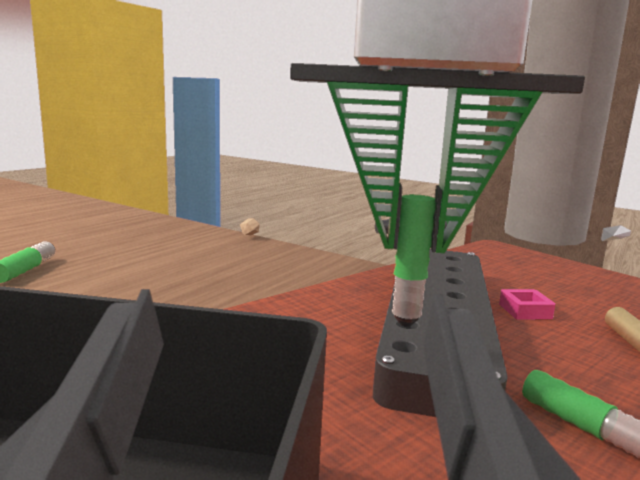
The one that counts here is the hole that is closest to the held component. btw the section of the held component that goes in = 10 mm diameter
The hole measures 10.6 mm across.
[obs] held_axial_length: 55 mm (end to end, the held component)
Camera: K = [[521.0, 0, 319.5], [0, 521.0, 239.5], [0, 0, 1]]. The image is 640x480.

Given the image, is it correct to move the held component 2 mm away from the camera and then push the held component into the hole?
Yes. It's already straight, so go ahead.

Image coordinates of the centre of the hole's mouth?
(403, 346)

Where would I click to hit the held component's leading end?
(405, 324)

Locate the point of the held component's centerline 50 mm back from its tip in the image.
(417, 208)

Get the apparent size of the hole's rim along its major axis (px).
25 px

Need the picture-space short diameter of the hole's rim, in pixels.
11 px

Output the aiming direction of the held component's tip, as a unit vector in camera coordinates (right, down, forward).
[-0.05, 0.96, 0.27]

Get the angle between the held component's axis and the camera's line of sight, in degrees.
66.0°

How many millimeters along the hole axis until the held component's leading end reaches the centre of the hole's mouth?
11 mm

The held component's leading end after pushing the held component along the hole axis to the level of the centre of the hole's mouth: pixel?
(403, 347)
